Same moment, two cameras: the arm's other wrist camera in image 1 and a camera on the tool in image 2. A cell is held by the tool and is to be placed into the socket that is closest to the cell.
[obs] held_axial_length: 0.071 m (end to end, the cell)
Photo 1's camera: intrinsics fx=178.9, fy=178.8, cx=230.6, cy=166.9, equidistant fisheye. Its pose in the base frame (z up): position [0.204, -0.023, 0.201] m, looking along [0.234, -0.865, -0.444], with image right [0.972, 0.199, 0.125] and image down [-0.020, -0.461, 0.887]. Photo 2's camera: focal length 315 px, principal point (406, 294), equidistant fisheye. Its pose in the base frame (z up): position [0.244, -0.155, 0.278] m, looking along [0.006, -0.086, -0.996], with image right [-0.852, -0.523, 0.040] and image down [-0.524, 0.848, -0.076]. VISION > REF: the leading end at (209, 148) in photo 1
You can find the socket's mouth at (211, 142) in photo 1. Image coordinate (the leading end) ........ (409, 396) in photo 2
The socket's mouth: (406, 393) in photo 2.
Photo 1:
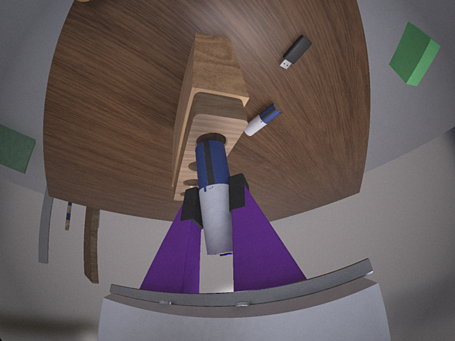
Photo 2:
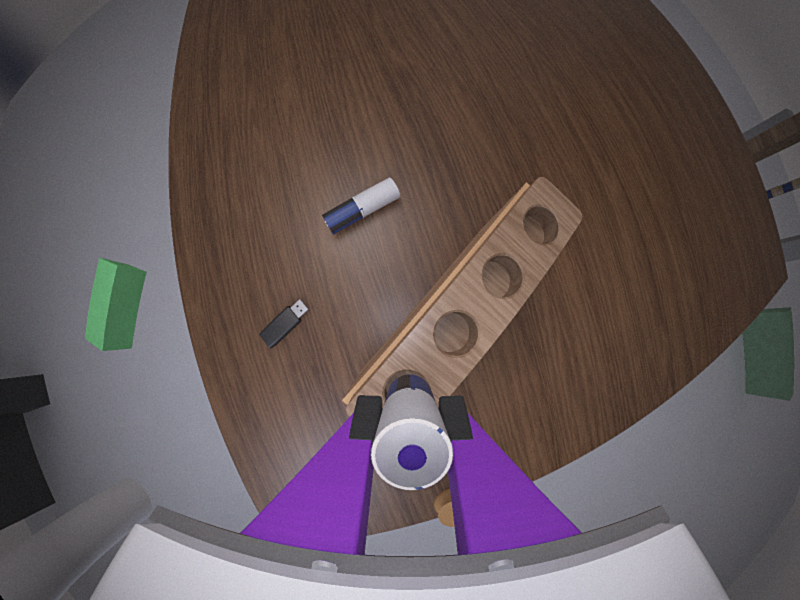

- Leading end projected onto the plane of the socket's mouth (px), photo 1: (209, 143)
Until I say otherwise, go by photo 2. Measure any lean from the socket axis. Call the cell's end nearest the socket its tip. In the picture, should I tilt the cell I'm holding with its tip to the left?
Yes
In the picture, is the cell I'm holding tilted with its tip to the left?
No
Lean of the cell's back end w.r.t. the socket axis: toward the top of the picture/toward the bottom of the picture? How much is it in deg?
Up, 1 deg
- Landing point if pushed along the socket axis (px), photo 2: (409, 393)
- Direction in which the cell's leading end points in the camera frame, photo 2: [0.00, 0.09, 1.00]
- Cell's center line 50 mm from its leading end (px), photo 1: (220, 219)
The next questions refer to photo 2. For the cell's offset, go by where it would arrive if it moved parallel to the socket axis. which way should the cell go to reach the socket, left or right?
left
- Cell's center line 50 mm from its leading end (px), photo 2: (411, 431)
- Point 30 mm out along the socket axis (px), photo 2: (409, 410)
